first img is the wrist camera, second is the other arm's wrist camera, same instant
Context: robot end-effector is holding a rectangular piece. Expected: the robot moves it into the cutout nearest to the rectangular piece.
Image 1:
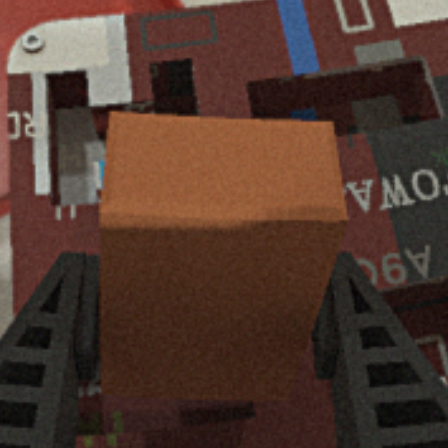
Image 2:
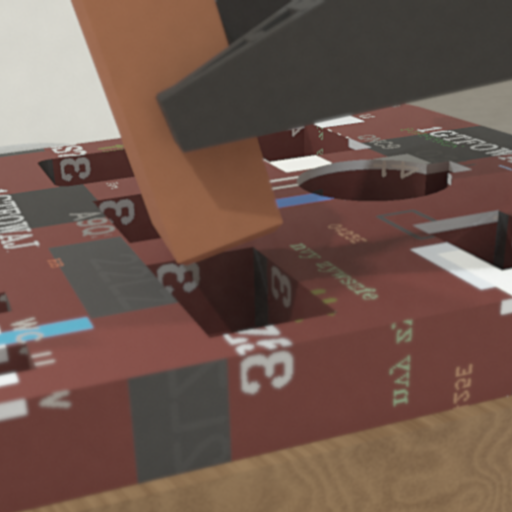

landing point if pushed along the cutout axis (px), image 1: [195, 368]
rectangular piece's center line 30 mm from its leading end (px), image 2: [151, 46]
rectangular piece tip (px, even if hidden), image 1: [194, 358]
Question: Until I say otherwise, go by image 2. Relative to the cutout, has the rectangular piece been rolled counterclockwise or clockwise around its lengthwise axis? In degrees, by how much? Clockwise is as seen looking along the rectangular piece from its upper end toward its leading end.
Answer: clockwise, 8 deg
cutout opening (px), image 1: [151, 375]
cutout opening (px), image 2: [233, 287]
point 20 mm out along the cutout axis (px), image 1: [141, 347]
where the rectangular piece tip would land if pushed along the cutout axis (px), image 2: [215, 271]
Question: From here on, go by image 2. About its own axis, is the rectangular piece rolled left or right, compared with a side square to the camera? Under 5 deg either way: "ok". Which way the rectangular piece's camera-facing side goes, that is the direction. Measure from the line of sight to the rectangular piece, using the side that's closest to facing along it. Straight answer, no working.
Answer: right
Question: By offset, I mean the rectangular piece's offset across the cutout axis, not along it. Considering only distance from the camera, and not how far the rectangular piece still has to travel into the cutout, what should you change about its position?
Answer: Move it closer to the camera
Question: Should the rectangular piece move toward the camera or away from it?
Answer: toward
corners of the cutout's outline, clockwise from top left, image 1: [52, 329], [237, 310], [256, 417], [60, 437]
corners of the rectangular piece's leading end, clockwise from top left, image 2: [161, 228], [236, 199], [275, 231], [186, 265]
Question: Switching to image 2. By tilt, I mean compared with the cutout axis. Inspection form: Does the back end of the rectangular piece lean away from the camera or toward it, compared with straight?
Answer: The back end leans 2° away from the camera.
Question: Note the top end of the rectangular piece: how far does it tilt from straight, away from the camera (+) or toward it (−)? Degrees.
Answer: 2°
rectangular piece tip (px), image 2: [213, 229]
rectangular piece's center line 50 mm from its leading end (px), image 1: [223, 168]
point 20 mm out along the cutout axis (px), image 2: [229, 162]
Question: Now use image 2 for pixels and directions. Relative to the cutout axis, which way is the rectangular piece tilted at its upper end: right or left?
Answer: left
